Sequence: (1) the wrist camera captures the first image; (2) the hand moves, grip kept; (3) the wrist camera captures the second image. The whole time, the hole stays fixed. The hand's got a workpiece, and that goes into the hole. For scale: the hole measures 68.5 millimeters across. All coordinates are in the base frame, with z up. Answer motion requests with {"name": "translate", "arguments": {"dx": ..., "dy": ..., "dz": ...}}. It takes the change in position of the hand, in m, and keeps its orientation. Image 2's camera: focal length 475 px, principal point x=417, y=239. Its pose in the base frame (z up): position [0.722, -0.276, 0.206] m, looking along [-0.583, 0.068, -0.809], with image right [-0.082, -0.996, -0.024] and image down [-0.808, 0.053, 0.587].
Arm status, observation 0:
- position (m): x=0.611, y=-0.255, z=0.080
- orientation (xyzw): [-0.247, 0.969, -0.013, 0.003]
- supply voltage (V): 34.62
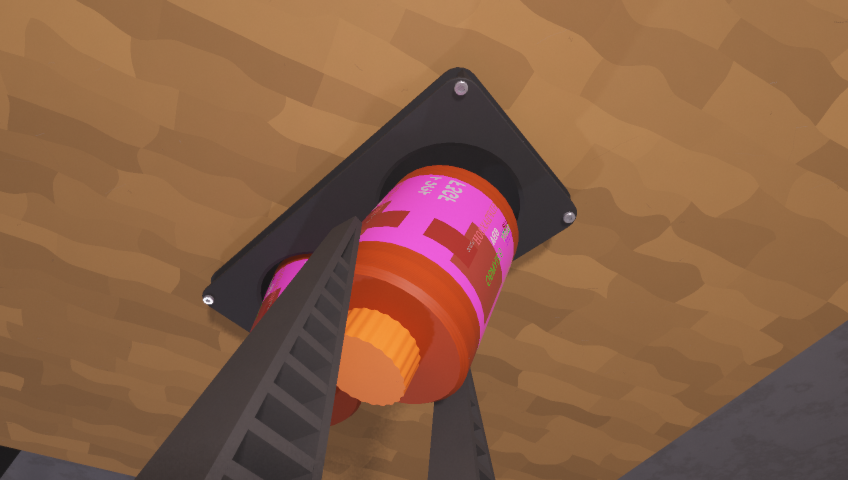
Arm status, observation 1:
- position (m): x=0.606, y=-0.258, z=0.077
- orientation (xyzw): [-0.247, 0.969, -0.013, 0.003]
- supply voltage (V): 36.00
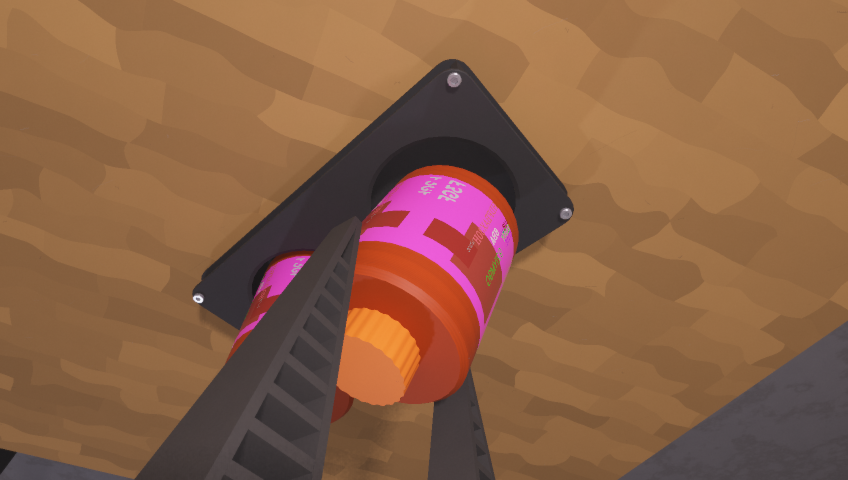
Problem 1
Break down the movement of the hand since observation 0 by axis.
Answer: x=-0.005, y=-0.003, z=-0.003

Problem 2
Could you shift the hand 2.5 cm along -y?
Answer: {"name": "translate", "arguments": {"dx": 0.000, "dy": -0.025, "dz": 0.000}}
